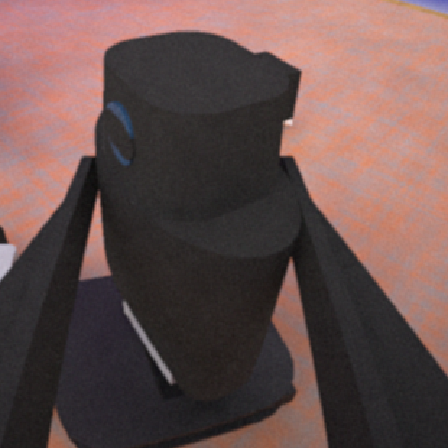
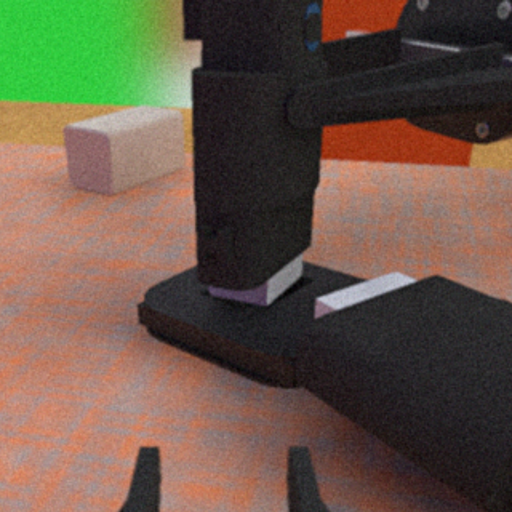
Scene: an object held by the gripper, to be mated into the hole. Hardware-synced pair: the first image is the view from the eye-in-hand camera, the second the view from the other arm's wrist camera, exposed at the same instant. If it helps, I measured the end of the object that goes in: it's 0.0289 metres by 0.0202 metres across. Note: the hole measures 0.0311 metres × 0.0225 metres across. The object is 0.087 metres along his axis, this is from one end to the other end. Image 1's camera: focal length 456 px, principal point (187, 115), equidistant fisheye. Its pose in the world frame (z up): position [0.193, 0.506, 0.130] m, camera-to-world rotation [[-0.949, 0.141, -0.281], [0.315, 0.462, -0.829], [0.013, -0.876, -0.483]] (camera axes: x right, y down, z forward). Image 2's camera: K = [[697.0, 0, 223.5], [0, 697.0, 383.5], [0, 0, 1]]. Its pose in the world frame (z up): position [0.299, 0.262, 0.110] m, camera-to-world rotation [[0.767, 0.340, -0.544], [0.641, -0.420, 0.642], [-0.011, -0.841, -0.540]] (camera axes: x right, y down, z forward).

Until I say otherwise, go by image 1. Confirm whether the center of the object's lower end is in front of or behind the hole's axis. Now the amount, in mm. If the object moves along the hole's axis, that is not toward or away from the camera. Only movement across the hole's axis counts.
behind, 2.3 mm
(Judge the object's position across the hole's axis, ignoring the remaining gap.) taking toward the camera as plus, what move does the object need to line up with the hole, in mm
+2.3 mm
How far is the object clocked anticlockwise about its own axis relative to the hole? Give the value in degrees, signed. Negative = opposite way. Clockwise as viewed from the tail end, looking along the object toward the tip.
13
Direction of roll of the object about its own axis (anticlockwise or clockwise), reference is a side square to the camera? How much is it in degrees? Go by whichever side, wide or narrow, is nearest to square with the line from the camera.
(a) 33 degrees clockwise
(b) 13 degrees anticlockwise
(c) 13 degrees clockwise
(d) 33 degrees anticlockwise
d
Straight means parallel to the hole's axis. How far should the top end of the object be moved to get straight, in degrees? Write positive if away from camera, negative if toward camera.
+2°
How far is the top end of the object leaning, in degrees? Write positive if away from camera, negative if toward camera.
-2°
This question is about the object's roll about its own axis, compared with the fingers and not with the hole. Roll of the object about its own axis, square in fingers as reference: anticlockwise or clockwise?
anticlockwise
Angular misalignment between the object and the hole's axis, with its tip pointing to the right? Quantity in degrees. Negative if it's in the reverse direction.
-2
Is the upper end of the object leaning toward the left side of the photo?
No
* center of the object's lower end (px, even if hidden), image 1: (176, 335)
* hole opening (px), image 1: (185, 344)
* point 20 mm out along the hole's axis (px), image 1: (186, 305)
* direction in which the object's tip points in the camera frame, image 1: [-0.05, 0.86, 0.51]
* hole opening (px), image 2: (257, 286)
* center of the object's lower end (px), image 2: (256, 285)
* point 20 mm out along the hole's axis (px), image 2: (258, 229)
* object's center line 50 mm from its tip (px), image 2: (260, 126)
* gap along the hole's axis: 1.9 mm
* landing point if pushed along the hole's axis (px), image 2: (256, 291)
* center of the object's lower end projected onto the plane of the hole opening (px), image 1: (176, 338)
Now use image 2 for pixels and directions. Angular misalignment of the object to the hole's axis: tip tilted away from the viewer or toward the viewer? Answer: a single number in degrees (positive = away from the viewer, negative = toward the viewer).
-3
